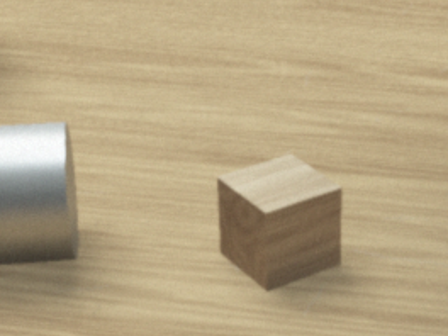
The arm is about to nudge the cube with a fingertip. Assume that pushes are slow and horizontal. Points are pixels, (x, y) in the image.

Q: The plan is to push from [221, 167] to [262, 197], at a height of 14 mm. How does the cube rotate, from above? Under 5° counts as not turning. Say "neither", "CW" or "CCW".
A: neither
